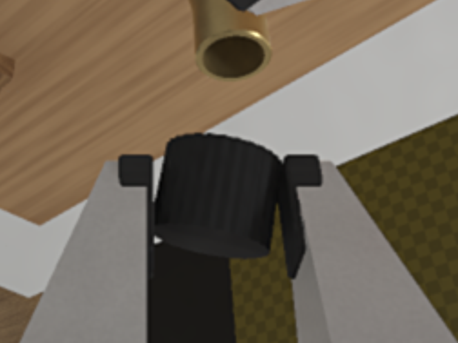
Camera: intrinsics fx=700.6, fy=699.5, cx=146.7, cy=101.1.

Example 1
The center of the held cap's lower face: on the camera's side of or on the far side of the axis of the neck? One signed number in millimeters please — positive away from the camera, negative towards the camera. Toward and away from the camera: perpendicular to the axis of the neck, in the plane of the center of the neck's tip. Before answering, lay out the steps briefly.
Leading end at (223, 155), neck at (233, 57)
Gap along the axis ≈ 19.1 mm
Pushed straight on, it lands at (216, 70)
Its miss has a component of 10.7 px away from the camera
Scale that way ≈ 3.68 px/mm
Offset = 10.7 / 3.68 = 2.9 mm
=> +2.9
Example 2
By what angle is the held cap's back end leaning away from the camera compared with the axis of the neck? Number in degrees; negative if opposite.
+14
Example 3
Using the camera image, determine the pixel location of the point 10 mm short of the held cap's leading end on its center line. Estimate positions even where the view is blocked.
(213, 213)
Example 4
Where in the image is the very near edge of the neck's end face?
(231, 31)
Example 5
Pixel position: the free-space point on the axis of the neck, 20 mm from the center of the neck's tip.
(243, 148)
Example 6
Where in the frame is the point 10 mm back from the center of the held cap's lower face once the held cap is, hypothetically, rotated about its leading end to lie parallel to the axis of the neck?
(227, 207)
